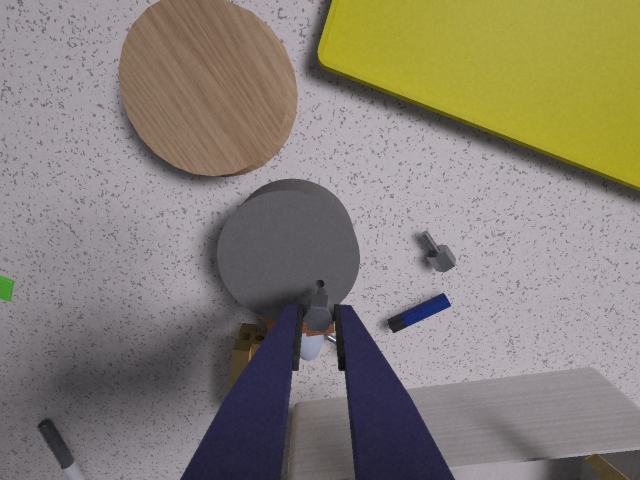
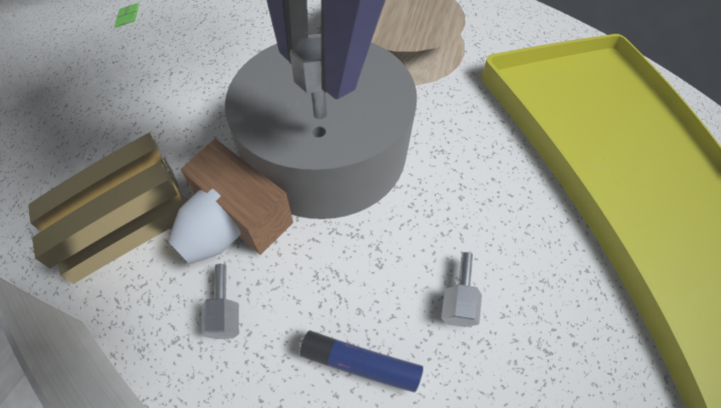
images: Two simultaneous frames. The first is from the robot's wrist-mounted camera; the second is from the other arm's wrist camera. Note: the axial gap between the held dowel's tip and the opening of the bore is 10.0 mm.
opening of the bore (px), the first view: (319, 284)
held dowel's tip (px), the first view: (321, 291)
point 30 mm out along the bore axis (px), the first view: (319, 312)
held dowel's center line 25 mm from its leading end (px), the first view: (318, 316)
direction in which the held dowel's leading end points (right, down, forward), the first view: [0.06, -0.31, 0.95]
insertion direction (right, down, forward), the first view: [0.00, -0.34, 0.94]
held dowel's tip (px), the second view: (320, 114)
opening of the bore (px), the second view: (318, 131)
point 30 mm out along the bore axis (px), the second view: (313, 71)
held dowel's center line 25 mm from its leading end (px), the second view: (315, 57)
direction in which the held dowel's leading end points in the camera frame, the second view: [0.00, 0.55, 0.83]
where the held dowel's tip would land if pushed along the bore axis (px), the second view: (321, 132)
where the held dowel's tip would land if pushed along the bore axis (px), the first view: (321, 283)

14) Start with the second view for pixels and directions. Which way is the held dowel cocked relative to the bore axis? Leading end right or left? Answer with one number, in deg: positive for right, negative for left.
1

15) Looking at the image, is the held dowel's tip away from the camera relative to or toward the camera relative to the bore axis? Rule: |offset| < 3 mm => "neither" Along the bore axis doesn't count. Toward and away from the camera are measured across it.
neither

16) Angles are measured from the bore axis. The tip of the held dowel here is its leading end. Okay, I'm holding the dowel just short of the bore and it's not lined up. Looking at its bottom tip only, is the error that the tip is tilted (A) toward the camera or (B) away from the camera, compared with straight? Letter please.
A

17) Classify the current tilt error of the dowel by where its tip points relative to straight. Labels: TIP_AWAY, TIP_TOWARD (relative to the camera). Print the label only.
TIP_TOWARD
